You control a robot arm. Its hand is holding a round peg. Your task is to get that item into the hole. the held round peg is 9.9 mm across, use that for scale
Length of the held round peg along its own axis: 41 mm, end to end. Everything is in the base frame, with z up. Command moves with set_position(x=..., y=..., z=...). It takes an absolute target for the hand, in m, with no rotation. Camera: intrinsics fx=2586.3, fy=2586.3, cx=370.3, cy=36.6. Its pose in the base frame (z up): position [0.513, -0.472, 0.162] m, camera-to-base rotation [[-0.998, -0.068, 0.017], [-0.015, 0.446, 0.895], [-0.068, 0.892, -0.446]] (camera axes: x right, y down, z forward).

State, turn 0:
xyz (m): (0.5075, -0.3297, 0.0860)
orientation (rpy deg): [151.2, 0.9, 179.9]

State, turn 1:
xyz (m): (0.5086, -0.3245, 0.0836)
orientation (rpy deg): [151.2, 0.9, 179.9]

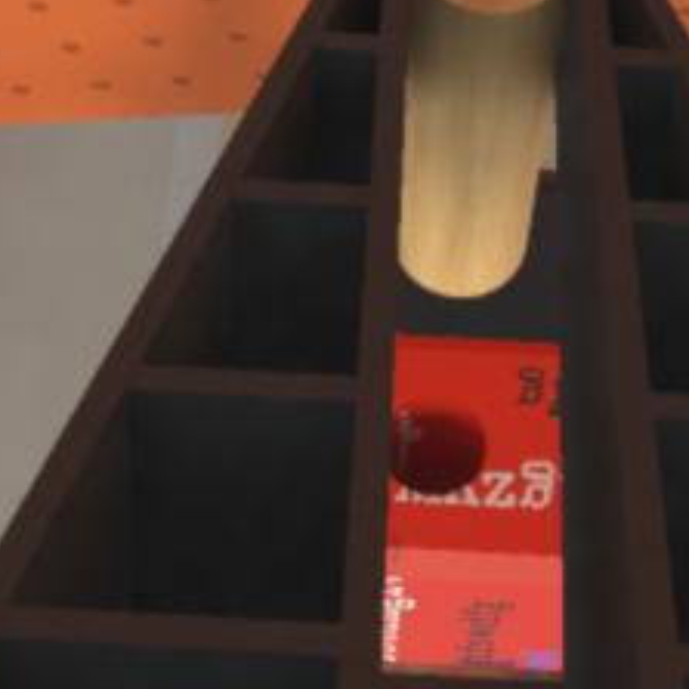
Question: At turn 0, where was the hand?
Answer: (0.5075, -0.3297, 0.0860)
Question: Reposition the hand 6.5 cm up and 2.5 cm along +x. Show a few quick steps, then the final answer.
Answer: Now at (0.5086, -0.3245, 0.0836)
Move by (0.0250, 0.0000, 0.0650)
x: 0.5086 + 0.0250 = 0.5336
y: -0.3245 + 0.0000 = -0.3245
z: 0.0836 + 0.0650 = 0.1486
So: set_position(x=0.5336, y=-0.3245, z=0.1486)
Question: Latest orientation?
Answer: [151.2, 0.9, 179.9]
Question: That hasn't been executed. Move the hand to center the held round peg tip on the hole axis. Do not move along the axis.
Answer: set_position(x=0.5084, y=-0.3241, z=0.0766)
